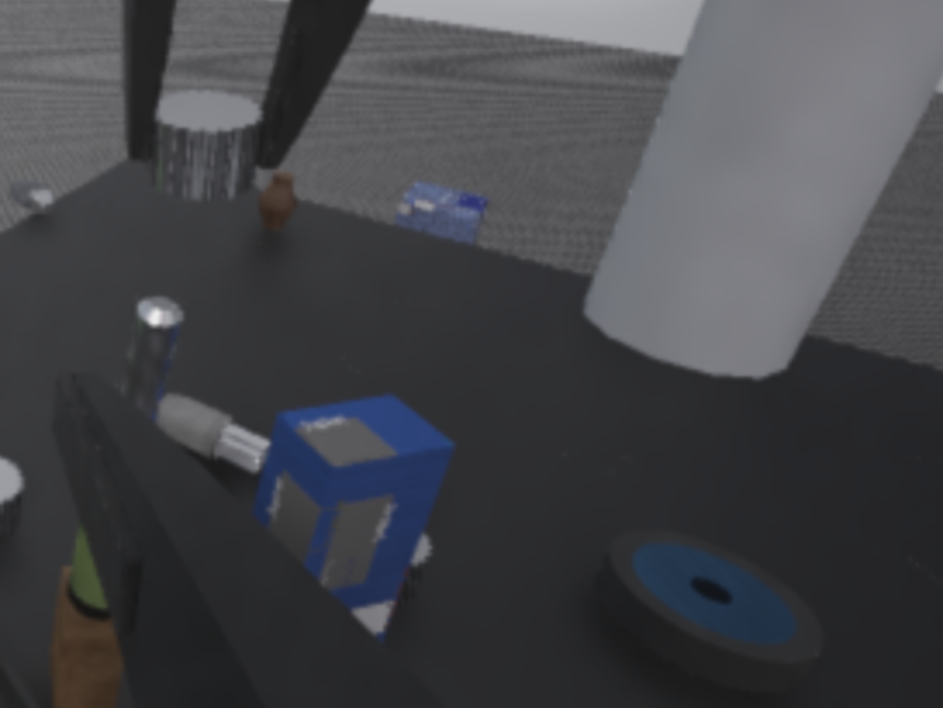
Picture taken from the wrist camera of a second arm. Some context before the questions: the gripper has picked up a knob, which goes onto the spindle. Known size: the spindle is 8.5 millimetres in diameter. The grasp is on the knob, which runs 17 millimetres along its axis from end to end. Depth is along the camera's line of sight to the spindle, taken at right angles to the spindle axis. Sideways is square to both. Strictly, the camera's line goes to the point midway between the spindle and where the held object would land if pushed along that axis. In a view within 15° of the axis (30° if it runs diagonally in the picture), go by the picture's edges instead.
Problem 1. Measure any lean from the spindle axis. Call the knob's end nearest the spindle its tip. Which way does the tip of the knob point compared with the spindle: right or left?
Right

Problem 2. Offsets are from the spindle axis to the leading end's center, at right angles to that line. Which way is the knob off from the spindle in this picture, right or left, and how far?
Right, 1.7 mm

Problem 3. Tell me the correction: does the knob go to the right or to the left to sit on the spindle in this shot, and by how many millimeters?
To the left, 1.7 millimeters

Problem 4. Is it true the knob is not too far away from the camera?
No

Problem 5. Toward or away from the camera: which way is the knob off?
Away from the camera

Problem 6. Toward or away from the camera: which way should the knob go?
Toward the camera
